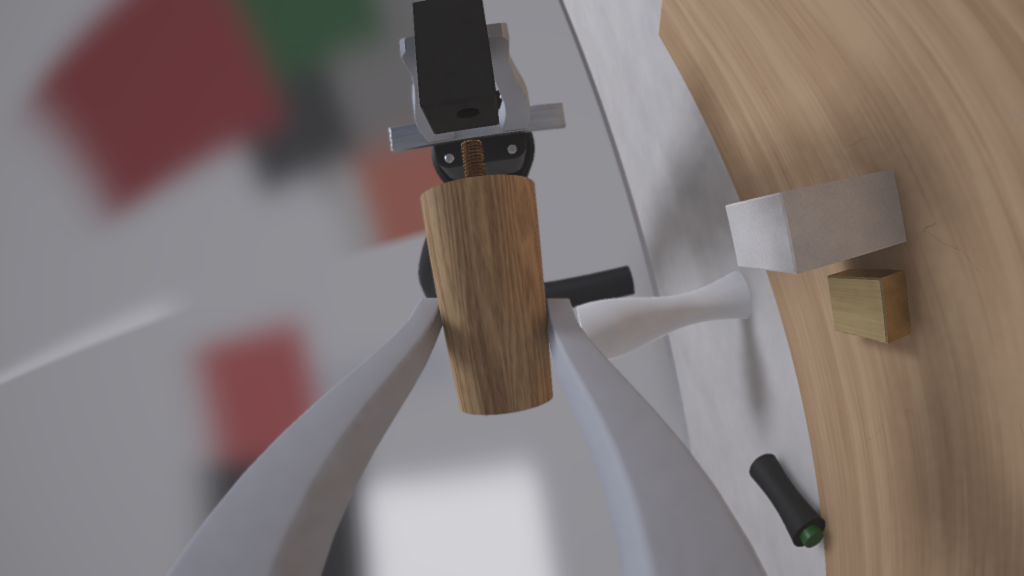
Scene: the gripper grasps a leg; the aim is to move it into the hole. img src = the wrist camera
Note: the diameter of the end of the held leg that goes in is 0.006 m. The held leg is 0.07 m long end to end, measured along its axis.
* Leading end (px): [471, 143]
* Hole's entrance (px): [468, 113]
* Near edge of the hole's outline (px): [467, 108]
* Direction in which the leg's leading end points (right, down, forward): [-0.14, -0.99, 0.02]
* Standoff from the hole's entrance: 9.1 mm
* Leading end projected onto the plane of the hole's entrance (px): [467, 113]
